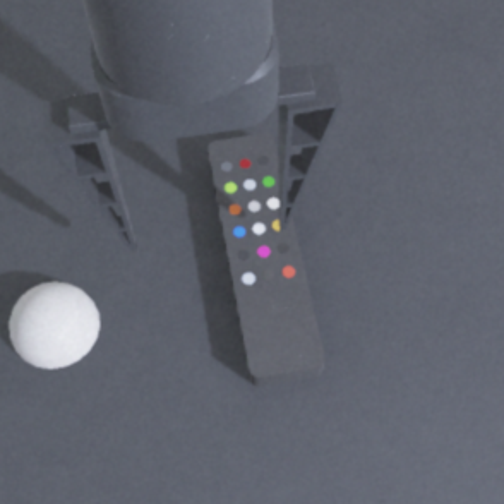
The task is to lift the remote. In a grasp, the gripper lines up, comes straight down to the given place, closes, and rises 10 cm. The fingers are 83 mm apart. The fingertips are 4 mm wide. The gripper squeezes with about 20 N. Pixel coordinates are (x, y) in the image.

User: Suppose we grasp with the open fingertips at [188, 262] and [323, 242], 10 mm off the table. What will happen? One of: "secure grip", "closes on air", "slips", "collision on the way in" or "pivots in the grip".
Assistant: secure grip
